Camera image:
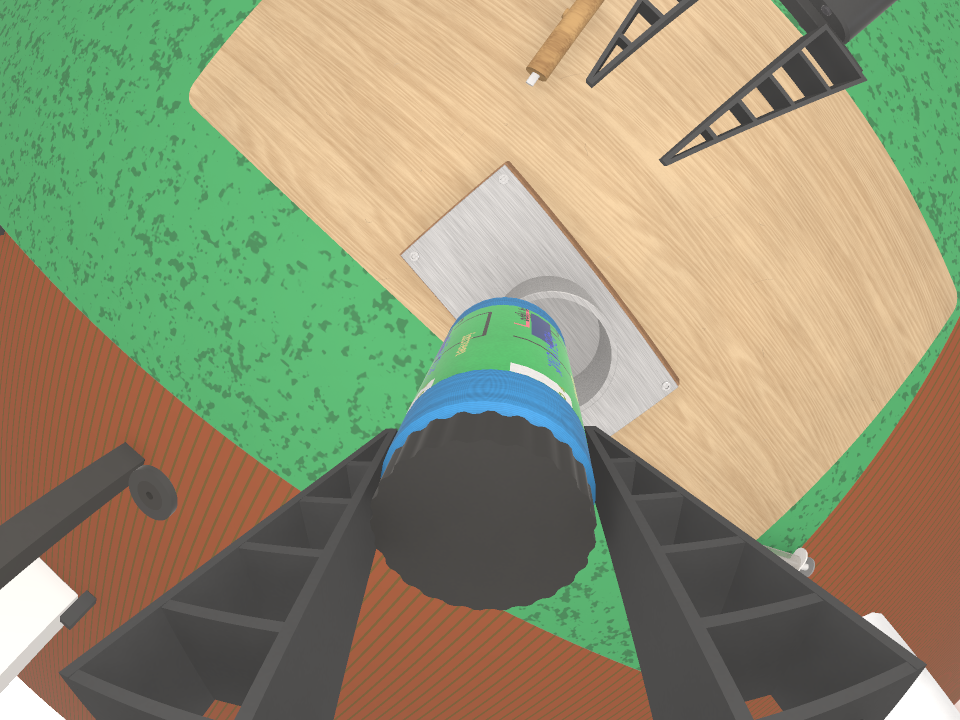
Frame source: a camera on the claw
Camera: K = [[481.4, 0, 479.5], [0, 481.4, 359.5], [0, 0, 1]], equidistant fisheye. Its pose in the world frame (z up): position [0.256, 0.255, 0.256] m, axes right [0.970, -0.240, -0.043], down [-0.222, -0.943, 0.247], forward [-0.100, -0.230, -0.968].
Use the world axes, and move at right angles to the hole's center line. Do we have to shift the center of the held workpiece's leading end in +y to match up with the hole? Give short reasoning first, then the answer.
Move right ≈ 19.6 mm, along [0.97, -0.25, 0.06]
Move away from the camera ≈ 1.7 mm, along [-0.24, -0.97, -0.05]
y: 19.6 × -0.25 + 1.7 × -0.97 = -6.5 mm
Answer: No

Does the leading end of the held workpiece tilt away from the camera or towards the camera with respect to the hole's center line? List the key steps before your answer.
If it were straight, the held workpiece would be seen about 17° from end-on
It's seen about 20° from end-on
Its rear end leans 20 - 17 = 3° away from the camera, so its leading end points towards the camera
Answer: Towards

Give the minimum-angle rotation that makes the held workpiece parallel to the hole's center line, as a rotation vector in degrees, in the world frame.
[-3, 0, 0]

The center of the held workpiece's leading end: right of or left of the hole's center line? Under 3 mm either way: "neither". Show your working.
Leading end at (505, 355), hole at (551, 357)
Gap along the axis ≈ 4.1 mm
Pushed straight in, it lands at (505, 352)
Its miss has a component of 45.7 px left
Scale that way ≈ 2.34 px/mm
Offset = 45.7 / 2.34 = 19.5 mm
Answer: Left

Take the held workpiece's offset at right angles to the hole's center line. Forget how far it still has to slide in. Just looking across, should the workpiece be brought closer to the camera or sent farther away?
farther away

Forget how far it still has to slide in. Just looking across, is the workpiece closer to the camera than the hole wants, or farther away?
closer

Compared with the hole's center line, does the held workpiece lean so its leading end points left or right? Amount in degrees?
Left, 1°

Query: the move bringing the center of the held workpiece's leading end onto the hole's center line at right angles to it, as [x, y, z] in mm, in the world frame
[18.5, -6.4, 1.1]

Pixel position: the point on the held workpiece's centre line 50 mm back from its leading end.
(498, 408)

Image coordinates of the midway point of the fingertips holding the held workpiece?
(490, 444)

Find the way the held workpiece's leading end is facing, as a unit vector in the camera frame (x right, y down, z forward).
[0.09, -0.35, 0.93]
